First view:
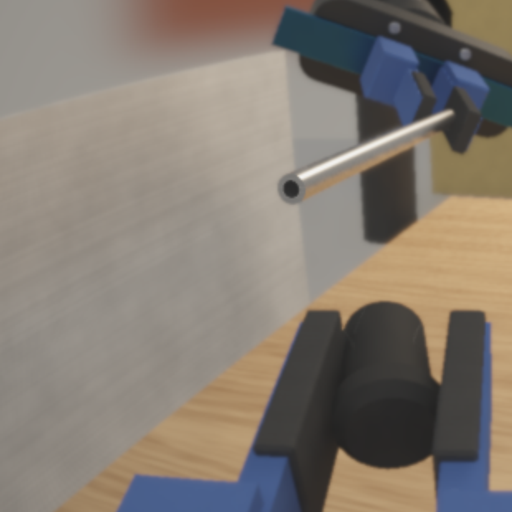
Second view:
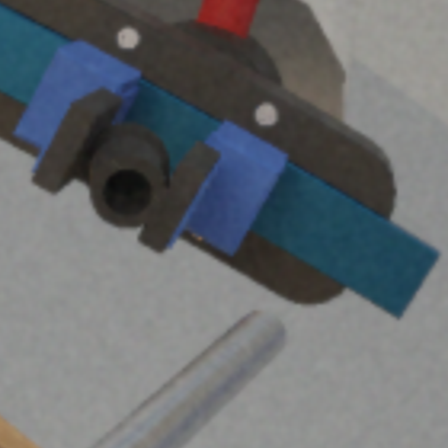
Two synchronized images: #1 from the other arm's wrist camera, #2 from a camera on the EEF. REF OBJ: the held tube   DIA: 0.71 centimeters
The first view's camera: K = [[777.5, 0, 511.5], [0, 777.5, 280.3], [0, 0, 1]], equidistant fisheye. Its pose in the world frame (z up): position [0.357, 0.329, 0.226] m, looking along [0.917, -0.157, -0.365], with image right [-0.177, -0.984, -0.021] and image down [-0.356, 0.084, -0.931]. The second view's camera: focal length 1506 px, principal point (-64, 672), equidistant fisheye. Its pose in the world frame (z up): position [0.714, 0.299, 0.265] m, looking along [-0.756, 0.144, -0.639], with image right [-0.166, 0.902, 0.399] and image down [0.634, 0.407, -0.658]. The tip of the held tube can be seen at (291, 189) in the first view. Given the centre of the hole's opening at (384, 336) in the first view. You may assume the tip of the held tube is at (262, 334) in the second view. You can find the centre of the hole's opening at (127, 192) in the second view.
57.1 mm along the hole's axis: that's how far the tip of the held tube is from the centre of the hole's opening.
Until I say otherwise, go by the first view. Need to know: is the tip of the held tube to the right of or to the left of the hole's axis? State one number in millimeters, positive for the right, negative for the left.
-19
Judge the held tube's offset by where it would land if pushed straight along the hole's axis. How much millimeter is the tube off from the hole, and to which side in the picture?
19 mm to the left
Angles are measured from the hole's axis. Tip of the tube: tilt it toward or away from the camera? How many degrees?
Away, 8°
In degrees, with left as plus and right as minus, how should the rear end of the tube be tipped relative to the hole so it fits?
+23°
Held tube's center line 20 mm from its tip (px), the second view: (211, 380)
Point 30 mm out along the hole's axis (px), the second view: (130, 238)
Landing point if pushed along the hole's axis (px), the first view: (265, 330)
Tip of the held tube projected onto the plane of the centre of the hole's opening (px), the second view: (231, 227)
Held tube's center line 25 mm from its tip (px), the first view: (335, 168)
